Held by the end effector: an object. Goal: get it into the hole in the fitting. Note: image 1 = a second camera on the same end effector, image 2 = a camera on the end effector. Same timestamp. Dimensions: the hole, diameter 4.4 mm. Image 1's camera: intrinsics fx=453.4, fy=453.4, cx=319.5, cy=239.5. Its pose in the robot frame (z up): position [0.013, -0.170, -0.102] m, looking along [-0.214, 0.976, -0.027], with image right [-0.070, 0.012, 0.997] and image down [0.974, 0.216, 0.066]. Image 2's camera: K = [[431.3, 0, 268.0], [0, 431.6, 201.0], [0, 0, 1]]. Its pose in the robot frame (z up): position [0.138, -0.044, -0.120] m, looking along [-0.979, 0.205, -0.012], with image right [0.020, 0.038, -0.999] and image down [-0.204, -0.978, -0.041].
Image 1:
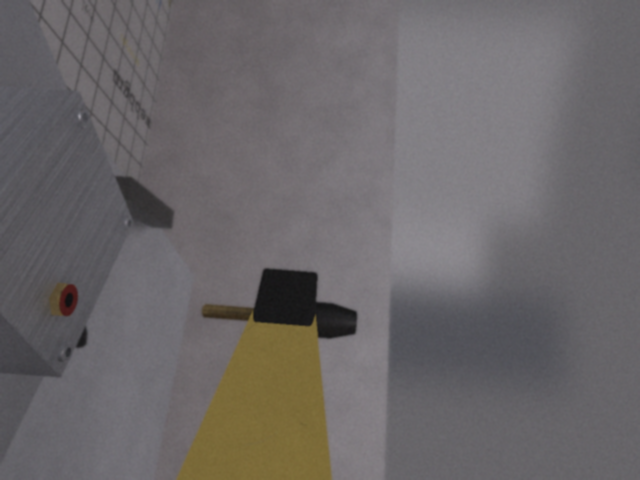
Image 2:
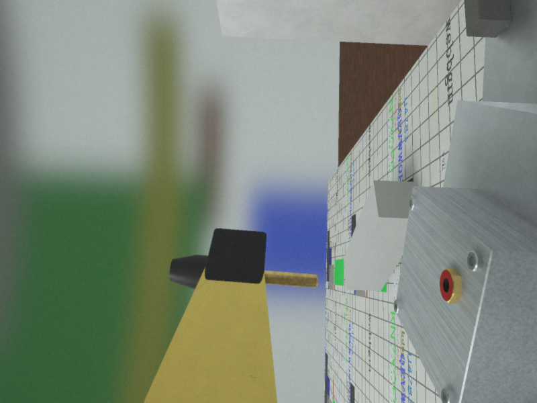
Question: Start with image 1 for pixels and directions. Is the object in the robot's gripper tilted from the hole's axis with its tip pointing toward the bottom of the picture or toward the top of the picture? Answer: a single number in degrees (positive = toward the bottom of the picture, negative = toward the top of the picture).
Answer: 0
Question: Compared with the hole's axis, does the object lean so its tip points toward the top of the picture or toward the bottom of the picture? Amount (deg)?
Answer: 0 degrees
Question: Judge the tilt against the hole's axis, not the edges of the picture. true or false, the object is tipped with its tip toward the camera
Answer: true
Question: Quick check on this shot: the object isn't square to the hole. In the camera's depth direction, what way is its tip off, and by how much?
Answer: Toward the camera, 2°
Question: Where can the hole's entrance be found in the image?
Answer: (68,300)
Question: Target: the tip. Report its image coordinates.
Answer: (202,310)
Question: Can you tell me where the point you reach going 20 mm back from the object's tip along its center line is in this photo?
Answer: (272,316)
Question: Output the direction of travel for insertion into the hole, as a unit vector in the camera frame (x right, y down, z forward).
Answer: [-1.00, -0.07, 0.03]
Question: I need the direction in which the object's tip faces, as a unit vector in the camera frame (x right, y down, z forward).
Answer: [-1.00, -0.08, -0.01]
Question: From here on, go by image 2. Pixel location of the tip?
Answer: (317,281)
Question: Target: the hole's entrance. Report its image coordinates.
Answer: (446,285)
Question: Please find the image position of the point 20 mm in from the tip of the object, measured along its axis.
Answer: (251,276)
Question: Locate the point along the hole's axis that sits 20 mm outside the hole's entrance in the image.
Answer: (380,282)
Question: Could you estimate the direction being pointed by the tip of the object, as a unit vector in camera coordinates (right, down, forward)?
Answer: [1.00, 0.08, 0.01]
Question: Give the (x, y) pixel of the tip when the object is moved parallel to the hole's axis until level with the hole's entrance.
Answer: (446,286)
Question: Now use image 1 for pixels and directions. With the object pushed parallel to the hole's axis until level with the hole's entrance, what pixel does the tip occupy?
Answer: (68,301)
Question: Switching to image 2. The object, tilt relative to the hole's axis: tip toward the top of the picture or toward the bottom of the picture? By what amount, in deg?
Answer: 2 degrees down
